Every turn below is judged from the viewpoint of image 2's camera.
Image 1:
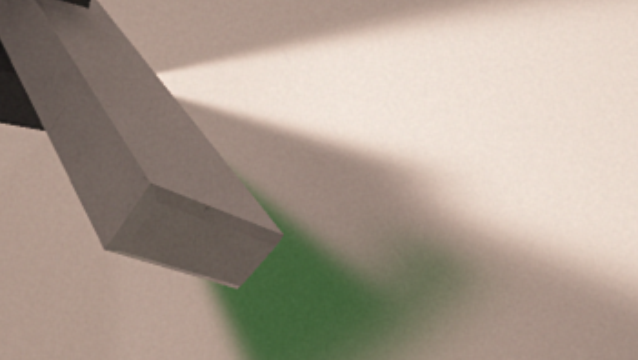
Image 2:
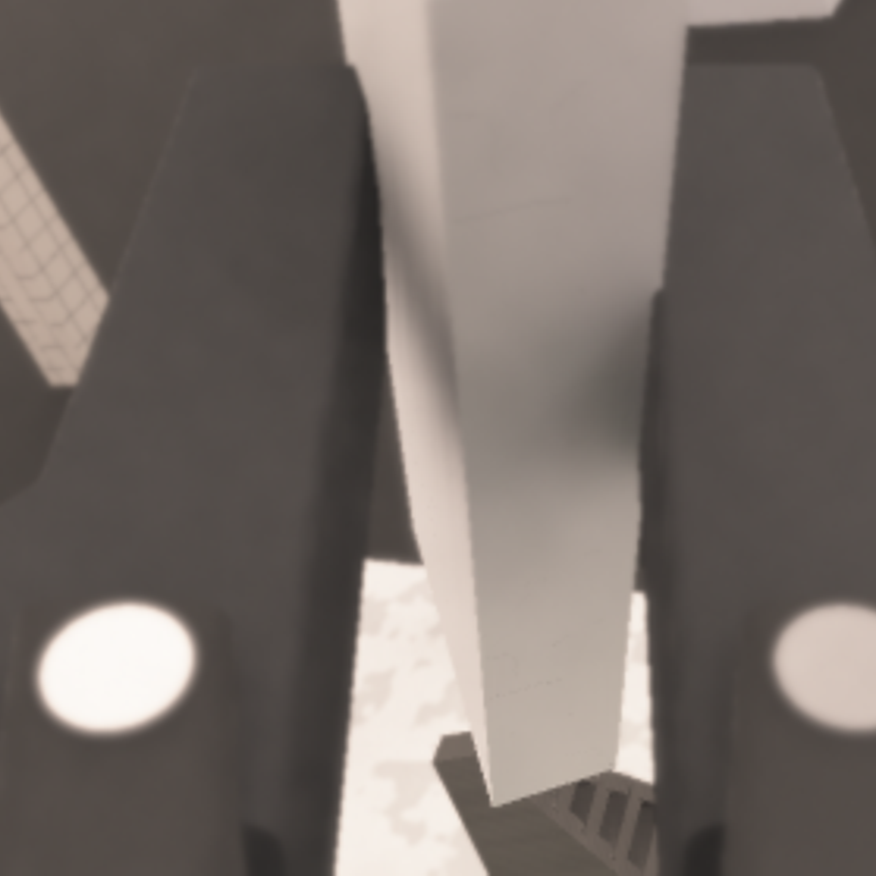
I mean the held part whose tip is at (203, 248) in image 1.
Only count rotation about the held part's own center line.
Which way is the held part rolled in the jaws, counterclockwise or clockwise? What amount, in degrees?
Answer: 17 degrees counterclockwise

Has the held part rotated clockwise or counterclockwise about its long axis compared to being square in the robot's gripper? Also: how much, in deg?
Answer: 17 degrees counterclockwise
